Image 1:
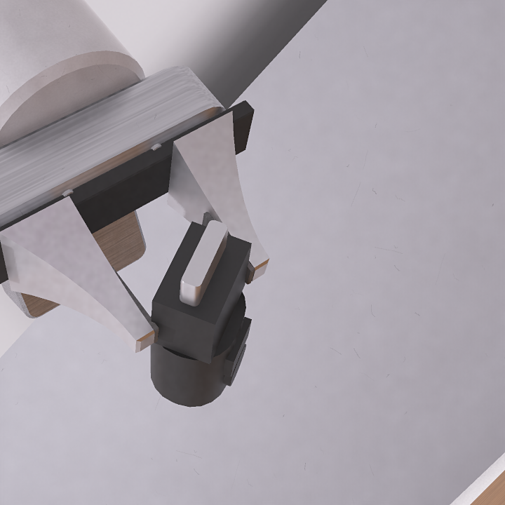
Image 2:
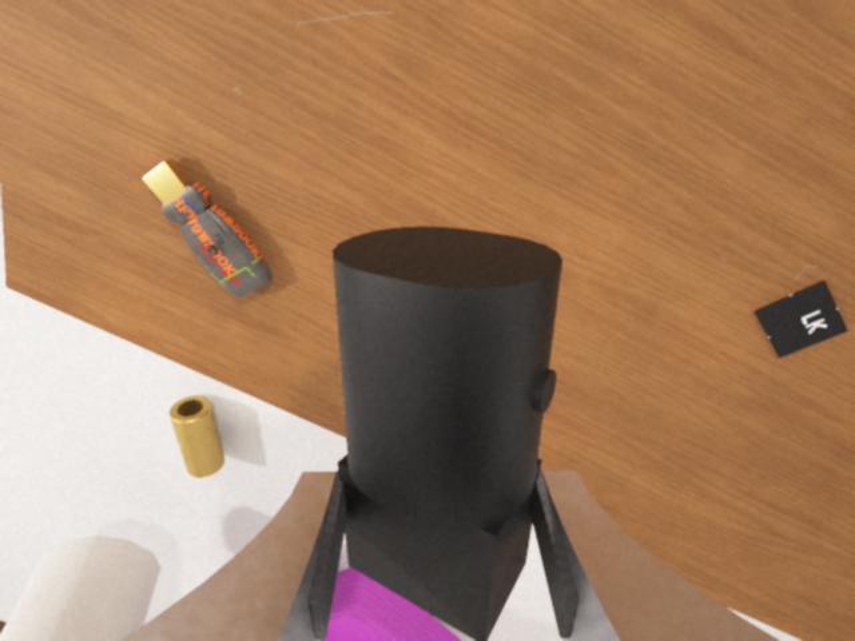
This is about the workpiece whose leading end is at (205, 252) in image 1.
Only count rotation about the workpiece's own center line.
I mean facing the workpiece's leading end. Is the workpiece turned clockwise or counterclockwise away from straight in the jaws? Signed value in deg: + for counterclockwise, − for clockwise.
+32
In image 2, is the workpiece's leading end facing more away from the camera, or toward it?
away
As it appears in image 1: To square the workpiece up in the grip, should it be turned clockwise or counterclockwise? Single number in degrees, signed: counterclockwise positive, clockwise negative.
-32
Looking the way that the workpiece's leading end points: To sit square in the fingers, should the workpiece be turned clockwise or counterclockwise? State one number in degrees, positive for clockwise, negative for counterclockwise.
-32
